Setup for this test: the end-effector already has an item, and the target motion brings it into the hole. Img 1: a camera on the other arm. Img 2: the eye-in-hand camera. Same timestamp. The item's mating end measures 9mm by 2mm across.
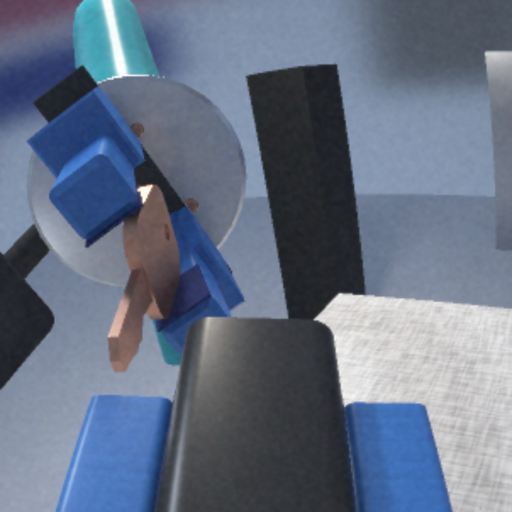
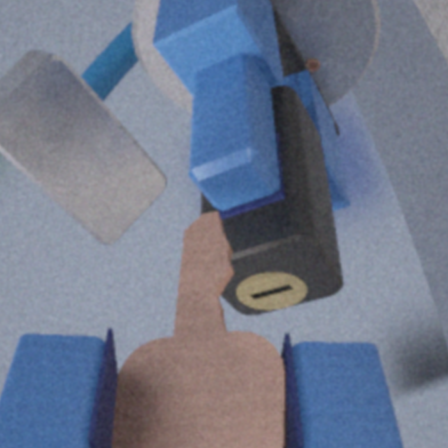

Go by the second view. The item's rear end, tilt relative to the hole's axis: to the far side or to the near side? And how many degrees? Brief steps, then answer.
Leading end at x=212, y=216
30 mm back along its center line: x=199, y=380
If it were straight, that would be at x=209, y=377
The difference has a component of 3.3 px to the far side
At about 2.7 px/mm, that's 3.3 / 2.7 = 1.2 mm
Its rear end leans asin(1.2 / 30) = 2° that way, so its leading end points to the near side
Answer: 2° to the far side
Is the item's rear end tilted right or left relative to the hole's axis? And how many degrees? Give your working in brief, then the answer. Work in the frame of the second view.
Leading end at x=212, y=216
30 mm back along its center line: x=199, y=380
If it were straight, that would be at x=209, y=377
The difference has a component of 11.3 px left
At about 6.82 px/mm, that's 11.3 / 6.82 = 1.7 mm
Its rear end leans asin(1.7 / 30) = 3° that way, so its leading end points right
Answer: 3° left
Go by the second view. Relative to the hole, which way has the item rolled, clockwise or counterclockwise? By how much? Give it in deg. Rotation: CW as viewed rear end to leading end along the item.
10° clockwise
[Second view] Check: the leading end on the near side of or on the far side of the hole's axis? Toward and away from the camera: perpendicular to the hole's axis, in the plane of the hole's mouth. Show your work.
The second view: leading end at x=212, y=216, hole at x=271, y=292
The first view: leading end at x=117, y=367, hole at x=279, y=367
Let g be the gap along the axis, d the offset away from the second view's camera, and s the offset to the right in the second view
s ≈ -10.9 mm
In the second view it looks -13.7 mm out along the axis: 0.85 g + 0.52 d + 0.03 s = -13.7
In the first view it looks -28.2 mm across the axis (right is positive): 0.93 d + 0.37 s = -28.2
Solving: g = 0.2 mm, d = -26.0 mm
Answer: Near side
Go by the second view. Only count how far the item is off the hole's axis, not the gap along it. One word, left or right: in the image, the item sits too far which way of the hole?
left
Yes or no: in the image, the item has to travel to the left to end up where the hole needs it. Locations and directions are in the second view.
No
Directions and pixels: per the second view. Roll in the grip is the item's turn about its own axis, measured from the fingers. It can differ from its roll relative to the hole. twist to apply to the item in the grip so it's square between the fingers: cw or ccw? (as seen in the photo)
cw
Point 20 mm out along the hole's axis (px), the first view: x=278, y=299
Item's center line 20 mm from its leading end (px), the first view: x=139, y=295
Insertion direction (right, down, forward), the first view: [-0.02, 0.66, -0.75]
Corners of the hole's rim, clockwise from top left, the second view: x=249, y=294, x=289, y=284, x=293, y=289, x=254, y=299
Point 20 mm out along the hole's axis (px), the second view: x=275, y=379
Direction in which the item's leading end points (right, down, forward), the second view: [0.08, -0.88, 0.48]
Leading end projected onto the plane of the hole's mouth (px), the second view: x=212, y=214
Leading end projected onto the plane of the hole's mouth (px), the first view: x=117, y=368
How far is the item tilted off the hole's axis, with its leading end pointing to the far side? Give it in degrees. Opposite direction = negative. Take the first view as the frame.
4
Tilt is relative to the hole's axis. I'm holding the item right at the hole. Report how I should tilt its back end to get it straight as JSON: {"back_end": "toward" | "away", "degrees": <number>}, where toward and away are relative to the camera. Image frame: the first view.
{"back_end": "away", "degrees": 4}
